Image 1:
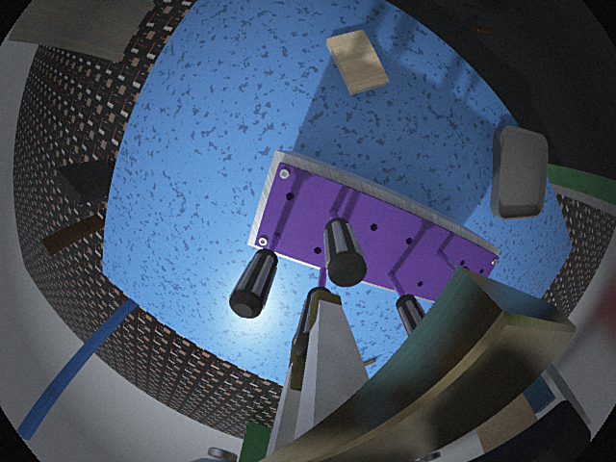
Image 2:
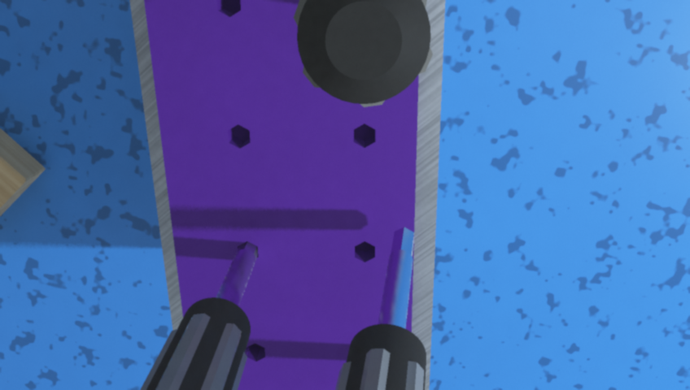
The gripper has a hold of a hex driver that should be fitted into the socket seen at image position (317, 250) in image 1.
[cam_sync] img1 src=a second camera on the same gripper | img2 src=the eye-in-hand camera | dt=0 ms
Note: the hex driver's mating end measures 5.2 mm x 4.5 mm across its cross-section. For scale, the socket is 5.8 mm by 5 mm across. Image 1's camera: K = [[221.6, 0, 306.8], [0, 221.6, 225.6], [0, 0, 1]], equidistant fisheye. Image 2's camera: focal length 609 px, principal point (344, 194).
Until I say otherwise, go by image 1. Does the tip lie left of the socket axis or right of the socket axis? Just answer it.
Right

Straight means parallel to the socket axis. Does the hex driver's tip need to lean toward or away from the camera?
It needs to lean toward the camera.

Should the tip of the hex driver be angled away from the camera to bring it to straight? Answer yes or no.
no

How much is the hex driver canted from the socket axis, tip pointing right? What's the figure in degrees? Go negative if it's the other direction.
3

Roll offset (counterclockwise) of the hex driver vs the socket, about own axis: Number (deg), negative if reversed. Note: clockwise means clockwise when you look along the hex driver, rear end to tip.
0

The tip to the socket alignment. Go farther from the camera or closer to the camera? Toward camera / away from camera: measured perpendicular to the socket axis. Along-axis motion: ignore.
Closer
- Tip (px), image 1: (323, 270)
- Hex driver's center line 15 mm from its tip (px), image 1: (322, 278)
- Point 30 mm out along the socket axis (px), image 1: (317, 273)
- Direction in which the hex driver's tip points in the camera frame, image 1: [0.11, -0.17, 0.98]
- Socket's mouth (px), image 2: (364, 251)
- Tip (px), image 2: (404, 236)
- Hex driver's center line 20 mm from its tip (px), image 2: (397, 286)
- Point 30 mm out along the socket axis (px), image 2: (364, 317)
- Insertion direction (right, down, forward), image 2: [0.03, -0.35, 0.94]
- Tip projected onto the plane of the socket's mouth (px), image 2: (402, 223)
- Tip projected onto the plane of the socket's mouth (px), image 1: (323, 264)

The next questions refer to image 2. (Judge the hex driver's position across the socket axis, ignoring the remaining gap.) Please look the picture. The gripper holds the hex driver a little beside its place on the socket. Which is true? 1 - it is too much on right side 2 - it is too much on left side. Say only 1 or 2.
1

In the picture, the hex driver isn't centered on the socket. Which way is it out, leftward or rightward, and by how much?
Rightward, 9.6 mm
